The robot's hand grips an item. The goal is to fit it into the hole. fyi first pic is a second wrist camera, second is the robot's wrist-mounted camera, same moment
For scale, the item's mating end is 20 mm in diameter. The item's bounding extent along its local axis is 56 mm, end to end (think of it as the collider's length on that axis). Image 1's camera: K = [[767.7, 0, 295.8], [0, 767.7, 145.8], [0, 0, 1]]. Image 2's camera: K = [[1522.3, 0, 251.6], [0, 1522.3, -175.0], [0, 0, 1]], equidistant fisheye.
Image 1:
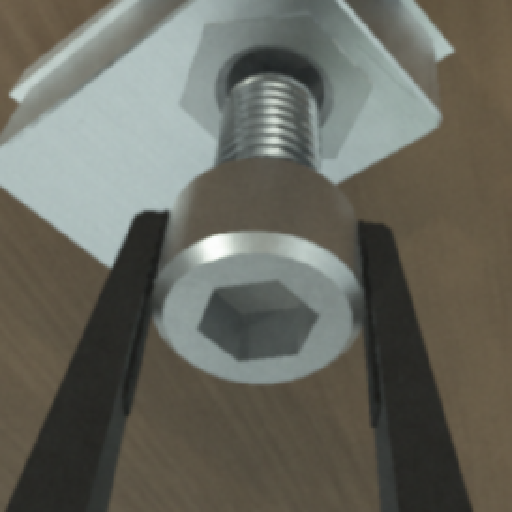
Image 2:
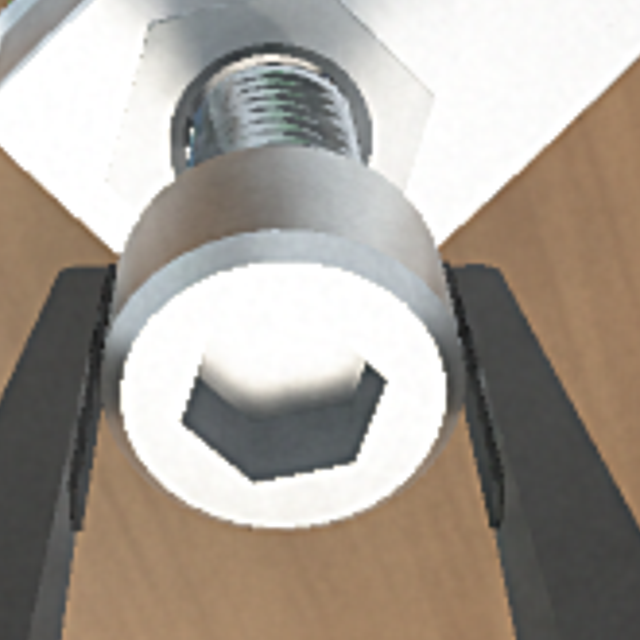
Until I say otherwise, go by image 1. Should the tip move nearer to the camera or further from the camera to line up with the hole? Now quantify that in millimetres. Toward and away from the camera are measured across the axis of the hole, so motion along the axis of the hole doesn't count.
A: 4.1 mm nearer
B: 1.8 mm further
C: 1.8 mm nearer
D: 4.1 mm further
C
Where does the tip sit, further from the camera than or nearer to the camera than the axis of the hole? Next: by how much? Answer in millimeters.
1.8 mm further
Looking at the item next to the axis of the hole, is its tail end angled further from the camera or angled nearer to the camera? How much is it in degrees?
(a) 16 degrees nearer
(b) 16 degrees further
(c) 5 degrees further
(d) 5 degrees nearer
d
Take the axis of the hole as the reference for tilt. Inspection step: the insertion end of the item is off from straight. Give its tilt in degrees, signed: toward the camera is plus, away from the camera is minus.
-5°
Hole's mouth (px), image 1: [273, 96]
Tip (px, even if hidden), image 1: [271, 113]
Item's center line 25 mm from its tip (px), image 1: [266, 189]
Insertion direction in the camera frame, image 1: [0.09, -0.62, 0.78]
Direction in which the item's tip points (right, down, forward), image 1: [0.01, -0.57, 0.82]
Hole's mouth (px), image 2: [271, 142]
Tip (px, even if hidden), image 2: [274, 137]
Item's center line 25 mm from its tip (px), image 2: [277, 235]
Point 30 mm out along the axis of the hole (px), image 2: [298, 239]
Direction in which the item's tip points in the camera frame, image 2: [0.00, -0.21, 0.98]
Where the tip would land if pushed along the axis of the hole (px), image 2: [271, 128]
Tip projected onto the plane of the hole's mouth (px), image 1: [273, 103]
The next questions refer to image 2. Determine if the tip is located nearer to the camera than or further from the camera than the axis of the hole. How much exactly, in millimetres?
1.7 mm nearer
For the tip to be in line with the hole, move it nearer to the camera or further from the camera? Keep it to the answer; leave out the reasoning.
Further
